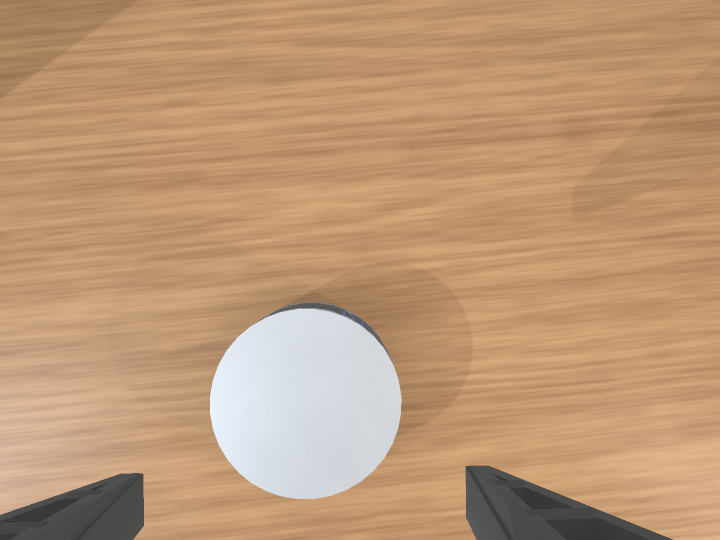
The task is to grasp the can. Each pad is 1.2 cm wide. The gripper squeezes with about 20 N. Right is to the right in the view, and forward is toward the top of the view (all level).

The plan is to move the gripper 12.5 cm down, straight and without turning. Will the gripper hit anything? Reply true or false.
true

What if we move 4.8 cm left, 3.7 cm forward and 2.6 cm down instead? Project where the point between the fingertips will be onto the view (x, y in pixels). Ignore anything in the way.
(145, 319)

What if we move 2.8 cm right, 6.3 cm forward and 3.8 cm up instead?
(474, 195)

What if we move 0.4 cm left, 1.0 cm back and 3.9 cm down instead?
(304, 461)

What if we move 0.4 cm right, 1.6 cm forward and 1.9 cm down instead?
(325, 399)

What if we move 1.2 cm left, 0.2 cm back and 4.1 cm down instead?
(279, 434)

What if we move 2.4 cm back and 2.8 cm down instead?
(315, 527)
